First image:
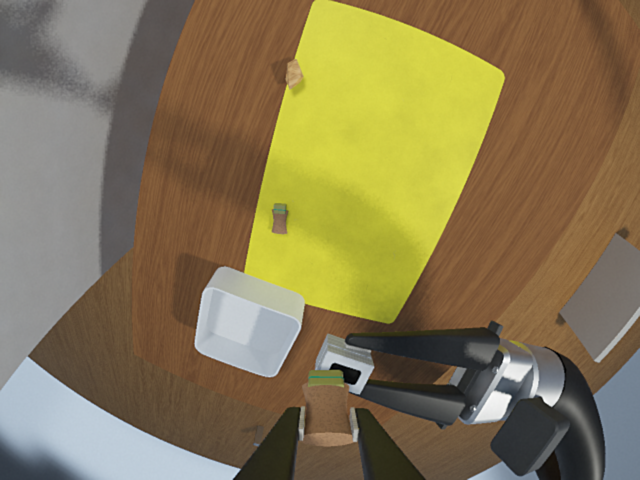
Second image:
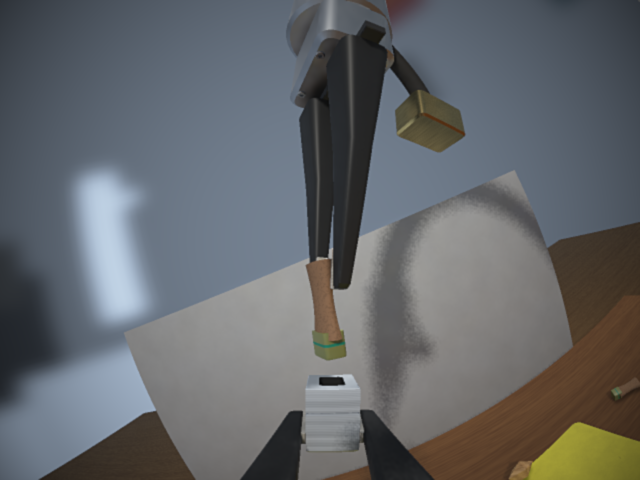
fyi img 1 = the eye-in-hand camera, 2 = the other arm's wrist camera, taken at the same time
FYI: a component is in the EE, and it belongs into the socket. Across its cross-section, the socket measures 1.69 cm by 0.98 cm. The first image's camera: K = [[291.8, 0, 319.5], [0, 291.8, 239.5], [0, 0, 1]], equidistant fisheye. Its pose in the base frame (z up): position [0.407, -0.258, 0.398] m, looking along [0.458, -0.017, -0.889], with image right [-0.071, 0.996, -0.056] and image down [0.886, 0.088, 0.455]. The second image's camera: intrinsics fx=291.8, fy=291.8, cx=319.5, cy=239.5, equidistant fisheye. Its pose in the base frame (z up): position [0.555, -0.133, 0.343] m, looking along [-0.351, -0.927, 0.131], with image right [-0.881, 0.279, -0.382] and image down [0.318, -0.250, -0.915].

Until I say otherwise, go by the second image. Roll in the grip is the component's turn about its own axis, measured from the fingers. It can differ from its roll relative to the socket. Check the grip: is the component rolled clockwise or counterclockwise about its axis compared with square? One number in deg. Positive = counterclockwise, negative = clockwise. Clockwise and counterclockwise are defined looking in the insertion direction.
0
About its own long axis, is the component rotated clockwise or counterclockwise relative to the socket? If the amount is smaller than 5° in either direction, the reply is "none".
Counterclockwise
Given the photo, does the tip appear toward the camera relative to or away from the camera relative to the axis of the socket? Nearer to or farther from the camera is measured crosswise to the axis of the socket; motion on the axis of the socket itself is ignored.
Away
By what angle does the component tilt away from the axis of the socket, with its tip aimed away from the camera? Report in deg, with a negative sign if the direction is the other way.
5
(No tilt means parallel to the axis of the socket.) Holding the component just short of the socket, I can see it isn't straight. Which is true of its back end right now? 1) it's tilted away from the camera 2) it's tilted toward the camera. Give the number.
2
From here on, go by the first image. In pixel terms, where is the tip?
(325, 376)
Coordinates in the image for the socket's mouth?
(344, 374)
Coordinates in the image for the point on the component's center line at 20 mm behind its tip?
(326, 404)
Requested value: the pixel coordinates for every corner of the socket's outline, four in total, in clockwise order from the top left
(332, 361), (362, 371), (355, 386), (325, 376)
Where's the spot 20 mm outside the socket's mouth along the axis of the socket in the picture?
(346, 395)
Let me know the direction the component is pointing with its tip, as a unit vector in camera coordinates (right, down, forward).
[-0.01, -0.21, 0.98]
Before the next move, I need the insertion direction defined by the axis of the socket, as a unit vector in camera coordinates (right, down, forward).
[0.03, -0.06, 1.00]
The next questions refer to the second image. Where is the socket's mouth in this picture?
(331, 381)
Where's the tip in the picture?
(330, 355)
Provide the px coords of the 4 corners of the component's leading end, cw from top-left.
(314, 354), (332, 351), (347, 356), (327, 360)
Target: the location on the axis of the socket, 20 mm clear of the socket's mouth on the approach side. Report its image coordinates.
(331, 331)
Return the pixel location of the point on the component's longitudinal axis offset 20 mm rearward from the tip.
(324, 309)
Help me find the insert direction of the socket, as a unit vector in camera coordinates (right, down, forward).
[0.00, 0.96, -0.26]
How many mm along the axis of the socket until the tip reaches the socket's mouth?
9 mm
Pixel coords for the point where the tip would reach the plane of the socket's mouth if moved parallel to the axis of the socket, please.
(330, 375)
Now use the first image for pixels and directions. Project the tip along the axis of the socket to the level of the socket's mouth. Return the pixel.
(325, 368)
